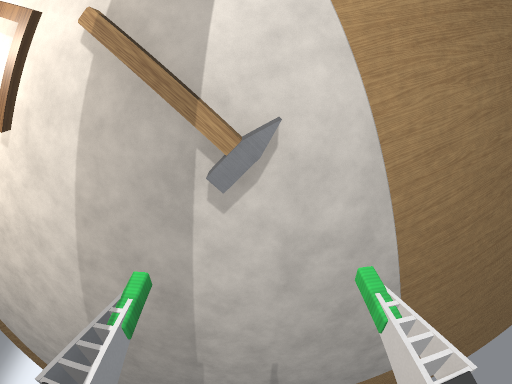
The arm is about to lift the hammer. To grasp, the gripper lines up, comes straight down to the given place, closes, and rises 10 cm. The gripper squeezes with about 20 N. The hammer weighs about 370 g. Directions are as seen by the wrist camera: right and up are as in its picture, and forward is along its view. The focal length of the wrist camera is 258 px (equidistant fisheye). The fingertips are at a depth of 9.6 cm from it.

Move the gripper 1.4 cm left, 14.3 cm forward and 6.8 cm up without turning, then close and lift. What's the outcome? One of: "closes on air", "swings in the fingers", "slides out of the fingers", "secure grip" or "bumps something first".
closes on air

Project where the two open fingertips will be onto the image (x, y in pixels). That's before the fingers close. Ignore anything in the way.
(196, 157) and (284, 155)
